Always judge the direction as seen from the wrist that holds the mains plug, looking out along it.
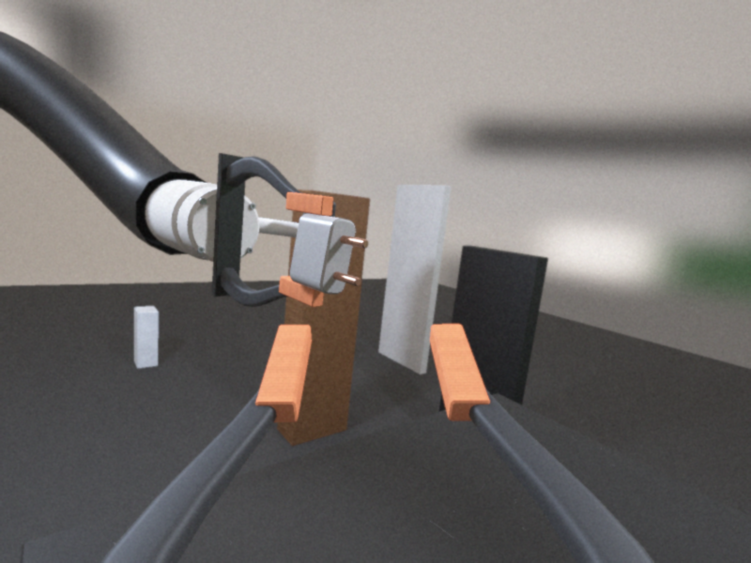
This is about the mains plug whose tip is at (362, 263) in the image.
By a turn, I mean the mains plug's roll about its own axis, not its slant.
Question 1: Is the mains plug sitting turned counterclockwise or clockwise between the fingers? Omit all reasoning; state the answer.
counterclockwise

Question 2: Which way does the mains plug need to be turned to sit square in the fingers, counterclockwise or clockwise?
clockwise
